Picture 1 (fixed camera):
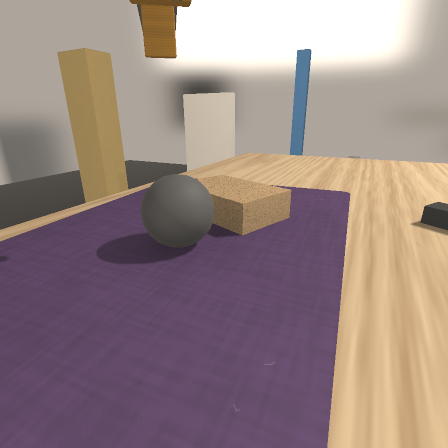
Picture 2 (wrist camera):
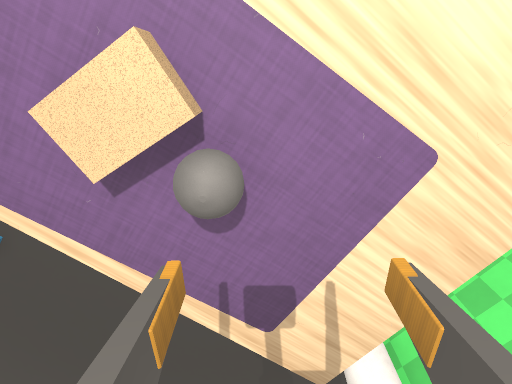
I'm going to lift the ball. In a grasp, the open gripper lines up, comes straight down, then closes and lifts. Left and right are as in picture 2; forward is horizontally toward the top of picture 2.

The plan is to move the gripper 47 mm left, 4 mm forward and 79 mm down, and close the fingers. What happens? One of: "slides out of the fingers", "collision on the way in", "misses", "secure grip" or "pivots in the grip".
slides out of the fingers

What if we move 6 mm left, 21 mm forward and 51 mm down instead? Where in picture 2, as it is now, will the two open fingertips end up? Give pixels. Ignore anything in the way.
(190, 190) and (346, 187)

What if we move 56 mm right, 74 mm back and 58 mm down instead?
(287, 301) and (410, 300)
